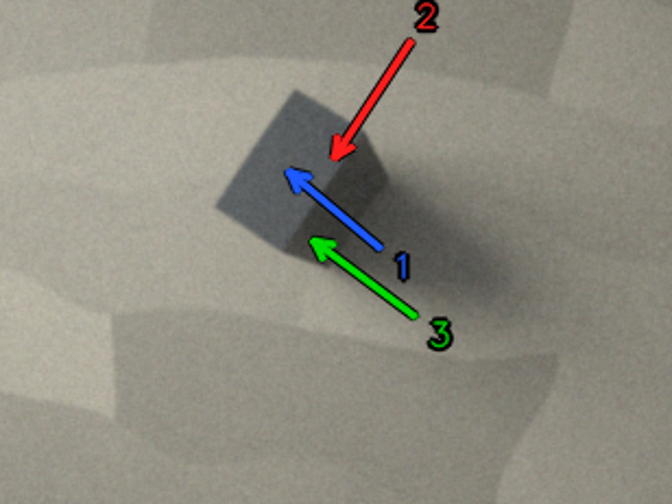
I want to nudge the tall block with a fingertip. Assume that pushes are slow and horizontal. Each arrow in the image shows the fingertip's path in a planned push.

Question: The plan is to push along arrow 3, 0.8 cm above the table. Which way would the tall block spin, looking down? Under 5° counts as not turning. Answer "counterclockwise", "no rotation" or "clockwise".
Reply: clockwise
